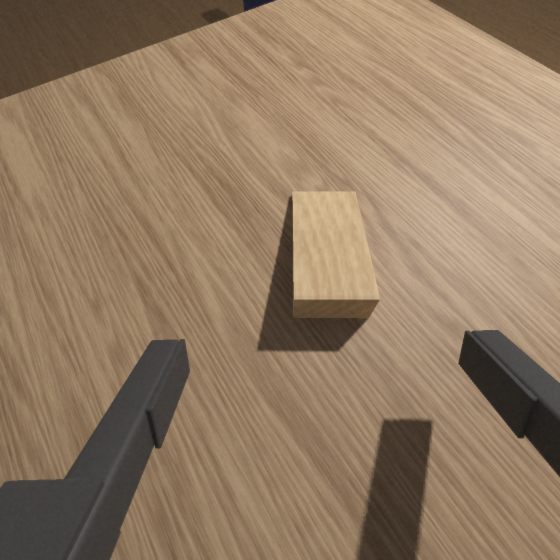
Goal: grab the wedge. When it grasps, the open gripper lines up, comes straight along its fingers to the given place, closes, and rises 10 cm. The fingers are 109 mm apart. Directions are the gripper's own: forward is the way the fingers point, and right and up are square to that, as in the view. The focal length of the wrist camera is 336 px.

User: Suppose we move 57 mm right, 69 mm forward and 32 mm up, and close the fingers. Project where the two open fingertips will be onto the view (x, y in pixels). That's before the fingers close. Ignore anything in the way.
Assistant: (313, 229) and (511, 223)

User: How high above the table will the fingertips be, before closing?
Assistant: 11 mm

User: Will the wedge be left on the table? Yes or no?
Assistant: Yes

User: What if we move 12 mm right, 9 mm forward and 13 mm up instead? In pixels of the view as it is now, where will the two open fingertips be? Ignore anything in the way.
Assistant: (217, 315) and (483, 307)

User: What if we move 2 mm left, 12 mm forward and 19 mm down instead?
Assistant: (196, 375) and (436, 368)

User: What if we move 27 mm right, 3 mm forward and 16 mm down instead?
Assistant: (258, 380) and (516, 372)

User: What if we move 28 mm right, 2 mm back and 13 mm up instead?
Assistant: (255, 327) and (544, 318)

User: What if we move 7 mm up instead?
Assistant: (185, 341) and (463, 333)
